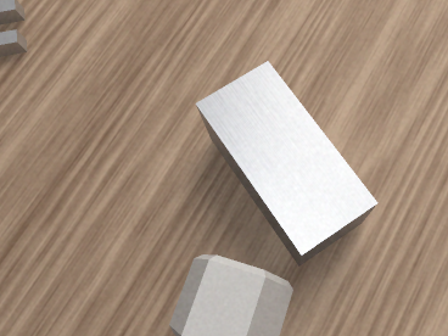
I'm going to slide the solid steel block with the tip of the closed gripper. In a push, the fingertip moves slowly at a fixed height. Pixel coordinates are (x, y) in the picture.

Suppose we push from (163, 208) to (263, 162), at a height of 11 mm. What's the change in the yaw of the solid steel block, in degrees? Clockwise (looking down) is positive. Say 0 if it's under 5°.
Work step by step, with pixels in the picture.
In the picture, it goes mostly right.
The center of mass is at (284, 167). Projected to the push's height, it's at (284, 173).
The push's line passes above the center of mass.
Pushing right, above the center of mass, turns it clockwise.
Answer: 15
